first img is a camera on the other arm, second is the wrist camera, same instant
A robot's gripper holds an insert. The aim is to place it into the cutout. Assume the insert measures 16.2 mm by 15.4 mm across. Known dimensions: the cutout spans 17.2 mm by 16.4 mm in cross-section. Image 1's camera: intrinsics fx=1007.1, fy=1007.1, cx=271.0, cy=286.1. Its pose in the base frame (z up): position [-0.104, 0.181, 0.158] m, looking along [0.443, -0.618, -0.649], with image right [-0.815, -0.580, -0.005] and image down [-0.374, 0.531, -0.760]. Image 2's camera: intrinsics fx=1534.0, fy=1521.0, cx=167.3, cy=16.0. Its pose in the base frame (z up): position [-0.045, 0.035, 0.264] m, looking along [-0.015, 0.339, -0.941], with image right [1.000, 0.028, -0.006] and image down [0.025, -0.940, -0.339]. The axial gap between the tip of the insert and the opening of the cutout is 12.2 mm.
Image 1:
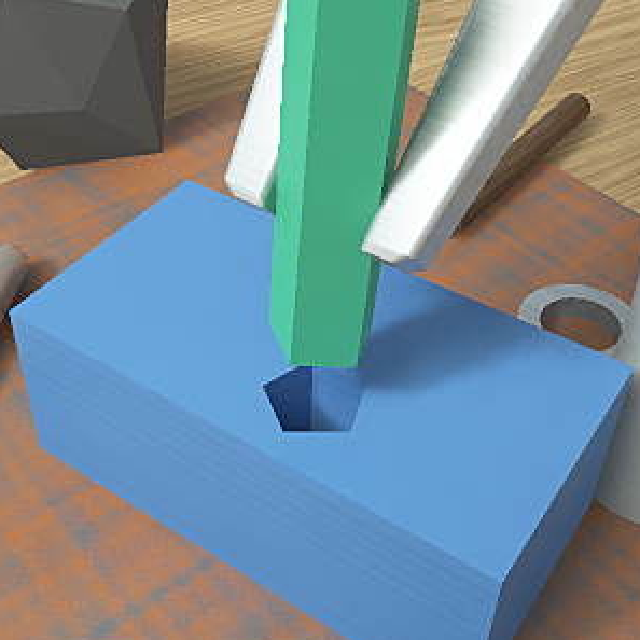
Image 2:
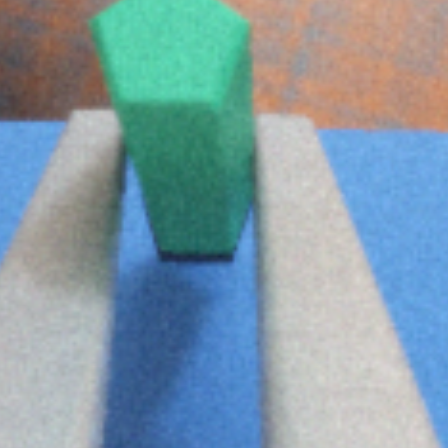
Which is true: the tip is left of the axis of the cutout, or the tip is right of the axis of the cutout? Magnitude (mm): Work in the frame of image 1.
Right, 0.6 mm
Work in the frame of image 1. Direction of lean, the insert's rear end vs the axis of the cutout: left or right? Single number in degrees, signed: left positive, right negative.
-3
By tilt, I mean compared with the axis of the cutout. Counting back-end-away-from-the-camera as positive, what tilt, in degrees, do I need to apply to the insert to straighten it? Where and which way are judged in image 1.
2 degrees
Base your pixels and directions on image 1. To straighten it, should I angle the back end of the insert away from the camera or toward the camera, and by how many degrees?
Away from the camera, 2 degrees
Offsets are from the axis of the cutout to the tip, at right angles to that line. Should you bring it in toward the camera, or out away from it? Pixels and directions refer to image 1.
In toward the camera
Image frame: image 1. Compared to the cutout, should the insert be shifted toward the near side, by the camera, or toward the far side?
Toward the near side, 1.1 mm.
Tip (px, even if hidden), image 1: [320, 338]
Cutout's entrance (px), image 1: [315, 397]
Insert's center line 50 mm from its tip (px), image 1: [350, 52]
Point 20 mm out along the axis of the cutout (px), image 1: [318, 306]
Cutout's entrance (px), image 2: [196, 215]
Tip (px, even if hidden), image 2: [198, 205]
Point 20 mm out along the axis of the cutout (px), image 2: [198, 184]
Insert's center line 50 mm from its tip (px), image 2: [179, 106]
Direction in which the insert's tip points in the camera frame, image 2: [0.06, 0.34, 0.94]
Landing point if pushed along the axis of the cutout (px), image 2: [197, 223]
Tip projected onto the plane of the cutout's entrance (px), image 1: [318, 392]
